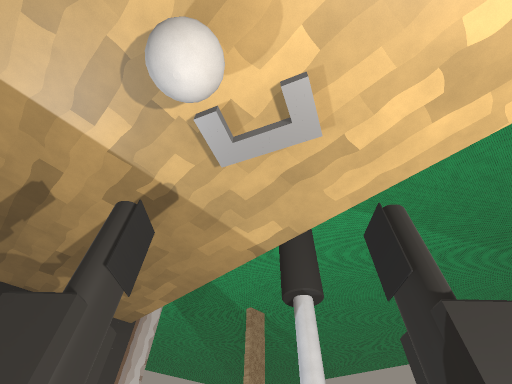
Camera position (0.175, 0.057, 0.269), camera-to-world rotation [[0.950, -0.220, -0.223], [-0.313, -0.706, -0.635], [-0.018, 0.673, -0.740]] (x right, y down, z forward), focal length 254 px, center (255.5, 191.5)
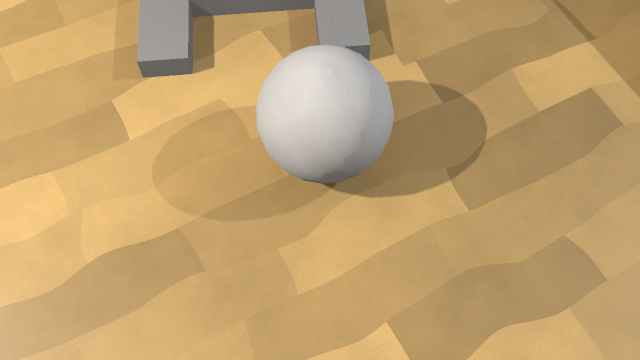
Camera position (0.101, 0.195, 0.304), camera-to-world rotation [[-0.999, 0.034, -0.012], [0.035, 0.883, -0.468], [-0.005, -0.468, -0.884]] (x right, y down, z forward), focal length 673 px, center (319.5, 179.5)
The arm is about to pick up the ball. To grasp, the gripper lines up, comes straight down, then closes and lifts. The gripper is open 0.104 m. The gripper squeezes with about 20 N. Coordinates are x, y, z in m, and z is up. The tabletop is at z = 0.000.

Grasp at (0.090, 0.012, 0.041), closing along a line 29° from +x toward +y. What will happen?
It's held firmly, and lifts cleanly.
